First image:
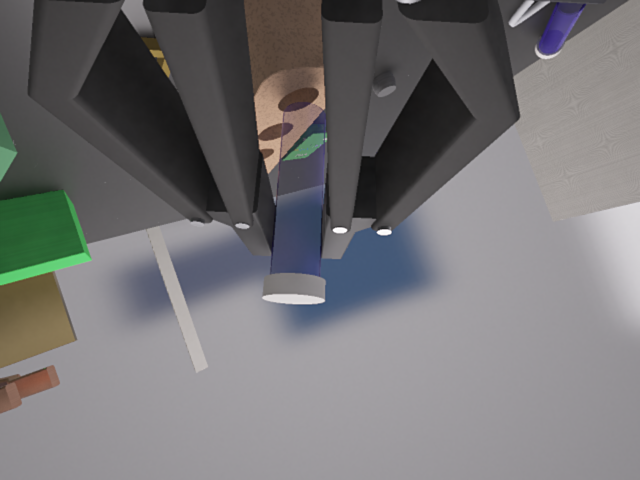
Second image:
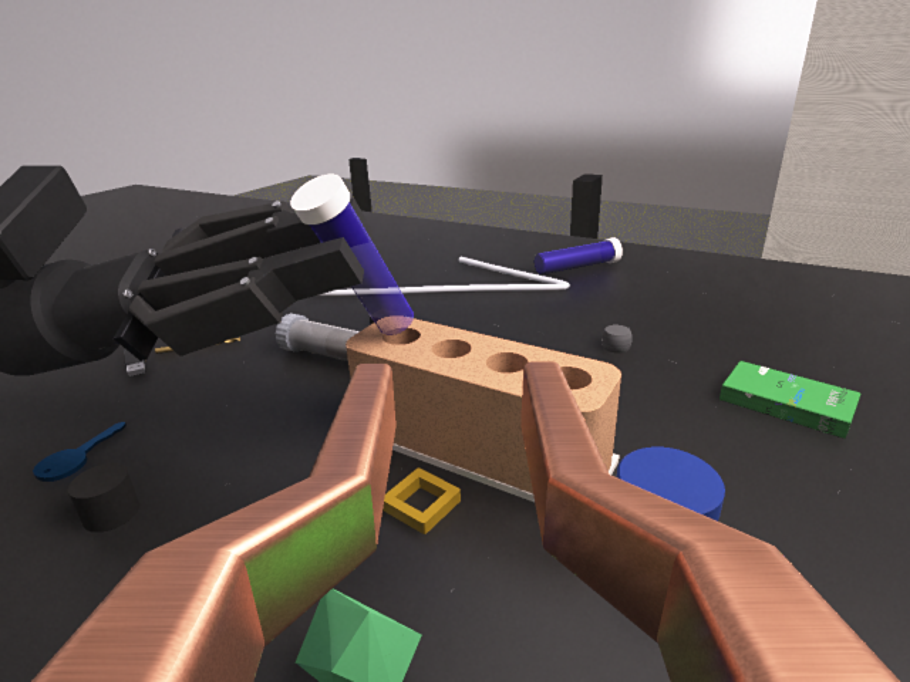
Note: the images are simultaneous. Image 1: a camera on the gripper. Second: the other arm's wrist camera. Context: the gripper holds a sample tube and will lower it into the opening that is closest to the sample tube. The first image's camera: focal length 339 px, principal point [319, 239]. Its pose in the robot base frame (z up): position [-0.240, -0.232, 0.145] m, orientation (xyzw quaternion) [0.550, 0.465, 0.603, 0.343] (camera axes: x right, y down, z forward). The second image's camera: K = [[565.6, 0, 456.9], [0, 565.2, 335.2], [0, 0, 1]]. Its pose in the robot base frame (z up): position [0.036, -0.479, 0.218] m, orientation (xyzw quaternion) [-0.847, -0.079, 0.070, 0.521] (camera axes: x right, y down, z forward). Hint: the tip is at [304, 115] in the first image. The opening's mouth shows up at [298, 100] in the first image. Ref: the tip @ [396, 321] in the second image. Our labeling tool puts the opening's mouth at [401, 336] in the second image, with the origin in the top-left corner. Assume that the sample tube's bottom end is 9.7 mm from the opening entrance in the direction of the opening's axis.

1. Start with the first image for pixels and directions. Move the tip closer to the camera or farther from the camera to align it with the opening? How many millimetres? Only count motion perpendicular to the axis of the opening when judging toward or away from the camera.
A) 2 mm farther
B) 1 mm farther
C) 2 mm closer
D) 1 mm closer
A

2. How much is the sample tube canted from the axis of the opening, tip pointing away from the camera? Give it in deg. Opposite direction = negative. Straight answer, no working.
20

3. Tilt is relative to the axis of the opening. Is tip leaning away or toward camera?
away

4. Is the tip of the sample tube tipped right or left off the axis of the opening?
right
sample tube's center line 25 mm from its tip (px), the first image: [302, 156]
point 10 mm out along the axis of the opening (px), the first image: [304, 117]
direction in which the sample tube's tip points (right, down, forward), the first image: [0.04, -0.95, 0.32]
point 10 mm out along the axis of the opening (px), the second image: [400, 321]
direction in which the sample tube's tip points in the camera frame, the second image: [0.33, 0.63, 0.71]
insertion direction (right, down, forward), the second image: [0.04, 0.89, 0.45]
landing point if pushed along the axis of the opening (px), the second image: [398, 336]
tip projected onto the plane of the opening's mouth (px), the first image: [298, 98]

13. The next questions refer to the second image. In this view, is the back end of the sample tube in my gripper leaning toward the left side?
Yes
